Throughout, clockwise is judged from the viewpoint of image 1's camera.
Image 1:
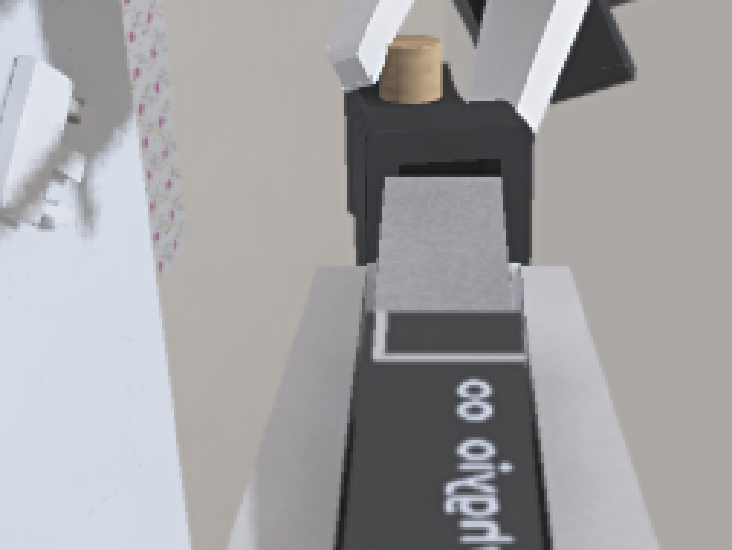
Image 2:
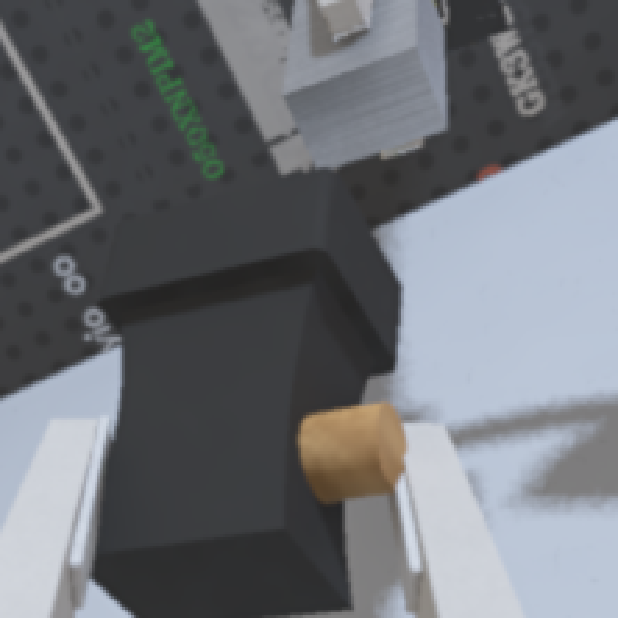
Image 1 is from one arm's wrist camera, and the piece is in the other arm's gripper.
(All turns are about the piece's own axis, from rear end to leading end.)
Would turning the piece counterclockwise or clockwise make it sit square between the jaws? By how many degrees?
Counterclockwise, 27 degrees
